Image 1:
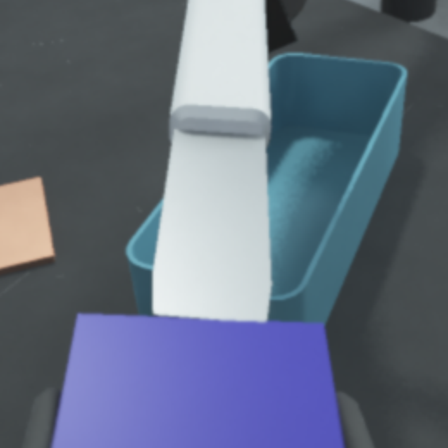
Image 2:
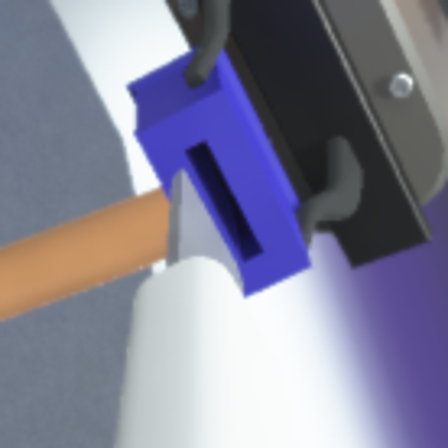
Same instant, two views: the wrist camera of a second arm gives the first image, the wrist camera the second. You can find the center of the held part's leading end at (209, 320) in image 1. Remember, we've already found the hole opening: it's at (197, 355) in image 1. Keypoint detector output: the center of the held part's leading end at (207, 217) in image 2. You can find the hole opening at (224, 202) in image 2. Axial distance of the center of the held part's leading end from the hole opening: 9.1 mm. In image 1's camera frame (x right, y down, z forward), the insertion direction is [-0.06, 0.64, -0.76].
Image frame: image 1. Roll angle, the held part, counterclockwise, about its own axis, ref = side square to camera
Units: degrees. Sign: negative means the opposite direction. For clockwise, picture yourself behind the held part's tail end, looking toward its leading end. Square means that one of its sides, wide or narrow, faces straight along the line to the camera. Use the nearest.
+2
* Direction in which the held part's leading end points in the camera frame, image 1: [-0.10, 0.63, -0.77]
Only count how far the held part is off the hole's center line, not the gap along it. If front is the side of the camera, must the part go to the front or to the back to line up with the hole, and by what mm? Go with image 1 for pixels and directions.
To the front, 2.7 mm.
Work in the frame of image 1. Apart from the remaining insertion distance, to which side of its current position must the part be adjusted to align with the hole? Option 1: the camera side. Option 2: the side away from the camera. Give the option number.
1
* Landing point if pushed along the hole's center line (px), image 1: (209, 367)
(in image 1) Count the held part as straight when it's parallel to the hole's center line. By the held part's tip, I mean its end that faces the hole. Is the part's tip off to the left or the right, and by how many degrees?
The left, 2°
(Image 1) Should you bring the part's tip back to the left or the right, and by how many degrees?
The right, 2°
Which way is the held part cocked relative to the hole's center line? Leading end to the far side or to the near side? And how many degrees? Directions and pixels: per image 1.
1 deg to the near side
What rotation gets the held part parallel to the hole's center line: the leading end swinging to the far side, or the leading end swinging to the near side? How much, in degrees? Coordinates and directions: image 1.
1 deg to the far side
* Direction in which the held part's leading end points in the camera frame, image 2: [0.05, -0.38, 0.92]
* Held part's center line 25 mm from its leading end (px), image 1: (214, 218)
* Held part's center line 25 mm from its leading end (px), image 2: (208, 266)
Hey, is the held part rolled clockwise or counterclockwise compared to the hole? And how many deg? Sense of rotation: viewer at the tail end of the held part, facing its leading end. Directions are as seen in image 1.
1 deg counterclockwise
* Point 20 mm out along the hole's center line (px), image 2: (231, 241)
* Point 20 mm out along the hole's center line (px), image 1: (199, 258)
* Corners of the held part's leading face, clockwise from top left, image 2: (178, 170), (183, 168), (235, 263), (231, 265)
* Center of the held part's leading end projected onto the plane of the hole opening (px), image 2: (205, 200)
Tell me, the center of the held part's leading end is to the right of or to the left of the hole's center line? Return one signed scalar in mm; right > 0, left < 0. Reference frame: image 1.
+1.7
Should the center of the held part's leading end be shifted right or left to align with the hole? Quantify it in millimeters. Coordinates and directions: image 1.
1.7 mm left
